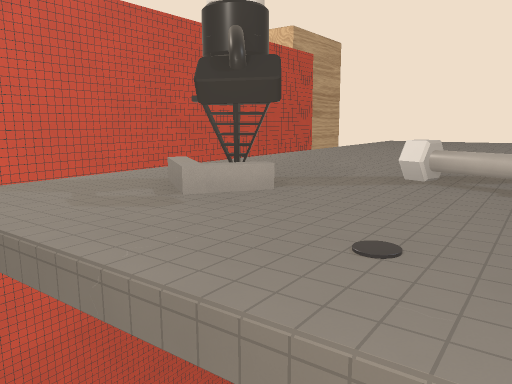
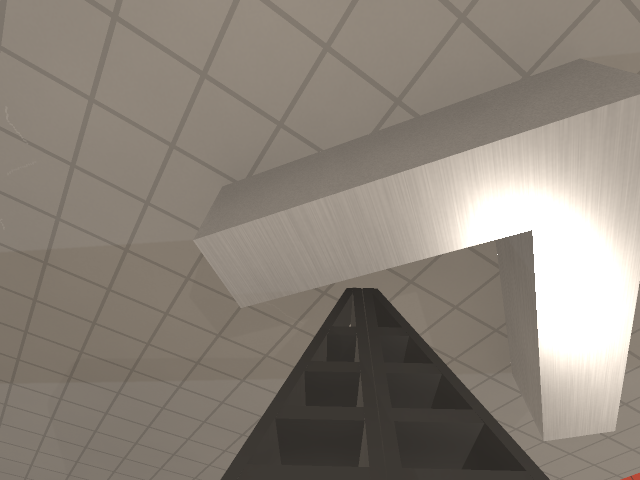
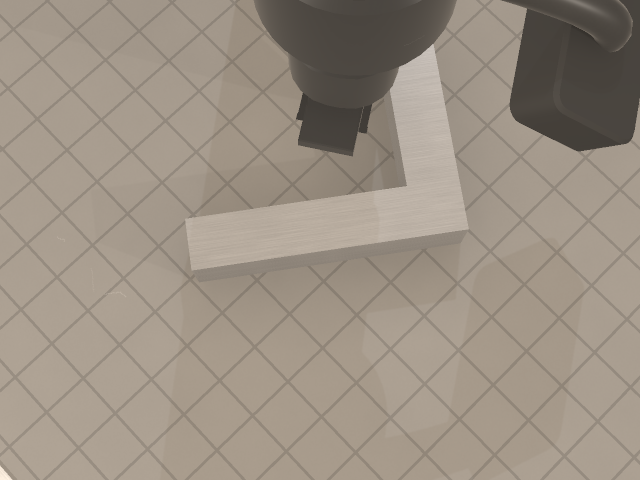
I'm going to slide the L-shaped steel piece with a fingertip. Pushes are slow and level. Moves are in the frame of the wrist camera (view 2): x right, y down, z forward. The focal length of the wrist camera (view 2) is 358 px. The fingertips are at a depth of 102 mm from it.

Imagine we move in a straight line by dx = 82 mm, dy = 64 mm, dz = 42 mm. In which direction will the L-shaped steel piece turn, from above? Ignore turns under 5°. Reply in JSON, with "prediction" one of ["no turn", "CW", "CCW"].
{"prediction": "no turn"}

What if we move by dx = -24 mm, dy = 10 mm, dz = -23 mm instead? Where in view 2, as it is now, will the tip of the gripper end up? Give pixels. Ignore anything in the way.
(266, 366)

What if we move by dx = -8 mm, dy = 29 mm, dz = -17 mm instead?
(337, 437)
